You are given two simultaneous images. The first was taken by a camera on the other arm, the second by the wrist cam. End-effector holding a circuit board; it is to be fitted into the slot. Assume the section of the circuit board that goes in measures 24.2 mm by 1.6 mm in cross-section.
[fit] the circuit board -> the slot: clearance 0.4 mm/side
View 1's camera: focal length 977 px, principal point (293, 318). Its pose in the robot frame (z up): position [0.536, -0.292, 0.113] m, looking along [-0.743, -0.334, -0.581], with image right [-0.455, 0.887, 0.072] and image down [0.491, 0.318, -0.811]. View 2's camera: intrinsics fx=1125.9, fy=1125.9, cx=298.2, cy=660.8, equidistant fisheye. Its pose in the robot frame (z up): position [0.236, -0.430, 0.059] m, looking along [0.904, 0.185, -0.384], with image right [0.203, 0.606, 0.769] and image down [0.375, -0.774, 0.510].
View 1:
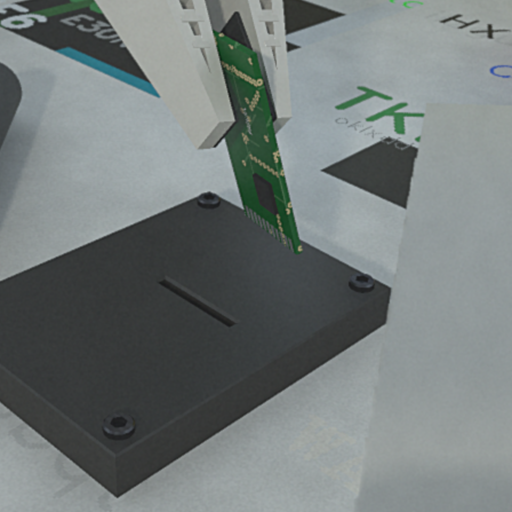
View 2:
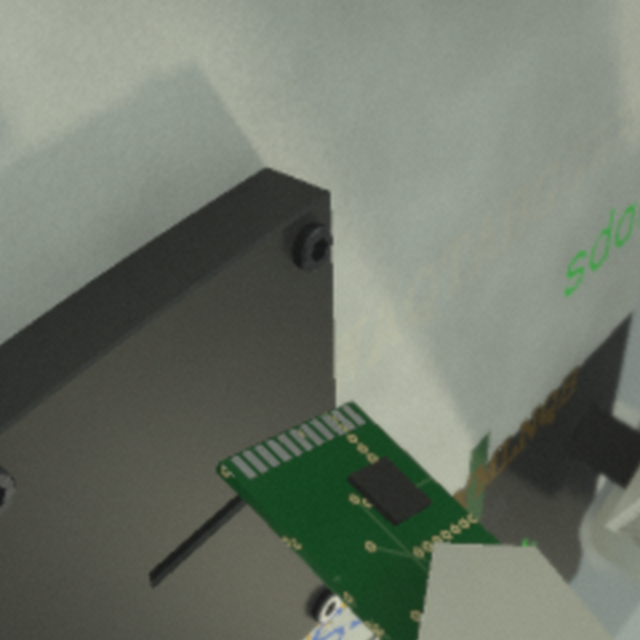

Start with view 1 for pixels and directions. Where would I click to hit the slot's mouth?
(196, 300)
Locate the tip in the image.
(273, 233)
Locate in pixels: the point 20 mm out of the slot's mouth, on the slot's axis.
(197, 228)
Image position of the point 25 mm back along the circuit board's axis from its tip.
(251, 145)
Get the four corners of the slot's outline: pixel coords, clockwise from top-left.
(157, 280), (164, 276), (236, 321), (229, 325)
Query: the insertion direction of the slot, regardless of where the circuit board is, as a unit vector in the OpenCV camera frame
[-0.07, 0.81, 0.58]
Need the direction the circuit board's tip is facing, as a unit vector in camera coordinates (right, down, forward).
[0.19, 0.74, 0.64]
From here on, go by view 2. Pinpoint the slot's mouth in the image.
(214, 524)
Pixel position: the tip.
(286, 432)
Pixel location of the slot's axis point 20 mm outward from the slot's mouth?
(323, 592)
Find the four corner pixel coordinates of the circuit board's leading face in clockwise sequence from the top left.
(217, 461), (351, 399), (347, 408), (214, 470)
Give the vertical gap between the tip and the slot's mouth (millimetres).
11.7
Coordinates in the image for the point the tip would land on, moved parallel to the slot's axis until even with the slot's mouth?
(217, 395)
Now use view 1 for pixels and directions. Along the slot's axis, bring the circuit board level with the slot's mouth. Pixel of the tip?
(270, 273)
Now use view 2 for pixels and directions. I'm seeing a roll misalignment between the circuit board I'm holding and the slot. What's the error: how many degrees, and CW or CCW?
14.6° CW
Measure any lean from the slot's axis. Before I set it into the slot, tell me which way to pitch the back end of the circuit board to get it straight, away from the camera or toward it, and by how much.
Toward the camera by 7.4°
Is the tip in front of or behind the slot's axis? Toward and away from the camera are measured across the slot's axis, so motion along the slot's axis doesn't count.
In front
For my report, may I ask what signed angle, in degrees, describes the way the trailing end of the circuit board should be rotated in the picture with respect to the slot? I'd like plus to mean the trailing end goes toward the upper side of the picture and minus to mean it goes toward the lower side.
+14.0°
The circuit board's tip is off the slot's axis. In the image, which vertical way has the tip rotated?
Up
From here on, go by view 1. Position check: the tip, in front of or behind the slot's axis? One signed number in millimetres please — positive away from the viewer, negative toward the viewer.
13.3
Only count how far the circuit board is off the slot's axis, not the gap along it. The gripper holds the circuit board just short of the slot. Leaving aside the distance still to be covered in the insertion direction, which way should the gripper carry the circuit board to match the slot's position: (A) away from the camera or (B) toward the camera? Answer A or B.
B
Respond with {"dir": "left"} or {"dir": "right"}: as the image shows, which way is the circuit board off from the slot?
{"dir": "right"}
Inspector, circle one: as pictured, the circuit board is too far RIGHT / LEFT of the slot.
Right
